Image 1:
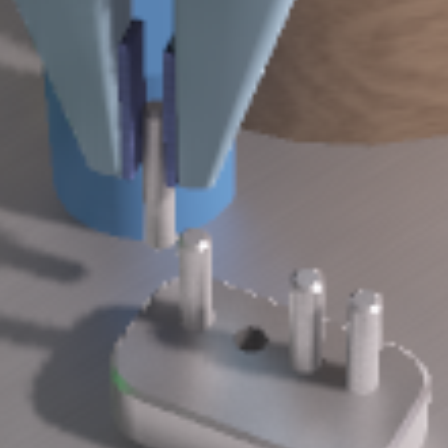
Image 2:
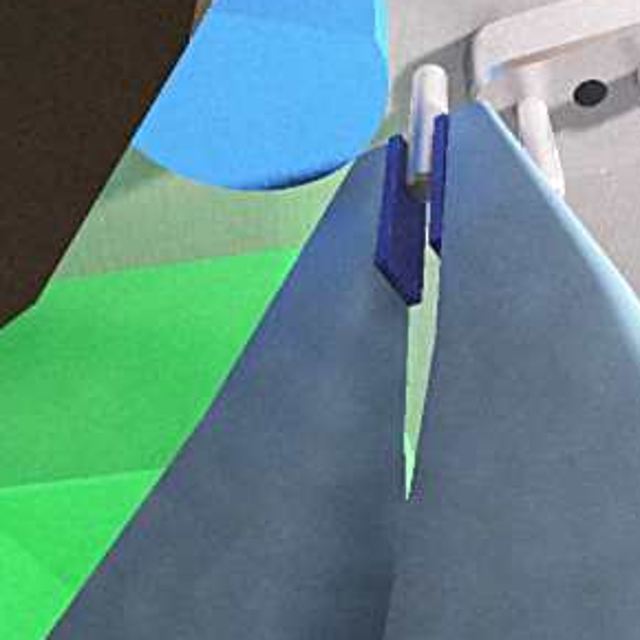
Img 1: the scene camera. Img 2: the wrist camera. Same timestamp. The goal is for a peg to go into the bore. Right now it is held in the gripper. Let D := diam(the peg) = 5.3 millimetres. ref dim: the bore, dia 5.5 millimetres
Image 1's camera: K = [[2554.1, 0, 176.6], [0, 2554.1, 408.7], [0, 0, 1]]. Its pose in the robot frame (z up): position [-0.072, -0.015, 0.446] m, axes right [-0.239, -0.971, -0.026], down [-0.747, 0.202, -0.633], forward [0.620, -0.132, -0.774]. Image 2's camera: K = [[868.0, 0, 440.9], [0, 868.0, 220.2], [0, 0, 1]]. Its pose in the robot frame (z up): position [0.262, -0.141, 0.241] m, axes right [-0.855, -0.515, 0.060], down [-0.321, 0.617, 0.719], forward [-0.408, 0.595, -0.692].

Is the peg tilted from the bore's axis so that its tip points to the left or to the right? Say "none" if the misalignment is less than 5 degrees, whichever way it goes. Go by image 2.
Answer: none

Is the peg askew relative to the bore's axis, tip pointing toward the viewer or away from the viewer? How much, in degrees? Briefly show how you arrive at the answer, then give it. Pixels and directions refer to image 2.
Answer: Tip at (430, 77)
20 mm back along its center line: (425, 153)
If it were straight, that would be at (437, 163)
The difference has a component of 12.2 px toward the viewer
At about 5.44 px/mm, that's 12.2 / 5.44 = 2.2 mm
Its back end leans asin(2.2 / 20) = 6° that way, so its tip points away from the viewer
Final answer: 6 degrees away

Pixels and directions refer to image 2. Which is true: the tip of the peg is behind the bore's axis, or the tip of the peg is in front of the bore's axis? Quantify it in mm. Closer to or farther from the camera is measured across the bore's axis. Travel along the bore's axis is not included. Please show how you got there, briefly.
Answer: Image 2: tip at (430, 77), bore at (590, 93)
Image 1: tip at (160, 242), bore at (250, 339)
Let g be the gap along the axis, d the offset away from image 2's camera, and s the offset to the right in image 2
s ≈ -24.1 mm
In image 2 it looks -9.8 mm out along the axis: 0.64 g + 0.76 d + 0.1 s = -9.8
In image 1 it looks 16.4 mm out along the axis: 0.65 g - 0.64 d - 0.4 s = 16.4
Solving: g = 0.5 mm, d = -10.1 mm
Final answer: 10.1 mm in front
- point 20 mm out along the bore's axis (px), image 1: (250, 255)
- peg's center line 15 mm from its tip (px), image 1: (158, 172)
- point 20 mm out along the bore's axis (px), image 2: (615, 179)
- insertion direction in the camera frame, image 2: [-0.06, -0.72, 0.69]
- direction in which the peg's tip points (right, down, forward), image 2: [0.02, -0.65, 0.76]
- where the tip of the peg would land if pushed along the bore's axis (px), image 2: (430, 75)
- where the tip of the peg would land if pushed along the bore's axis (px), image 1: (160, 244)

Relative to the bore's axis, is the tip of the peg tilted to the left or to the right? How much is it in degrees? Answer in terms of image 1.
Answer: 1 degree left
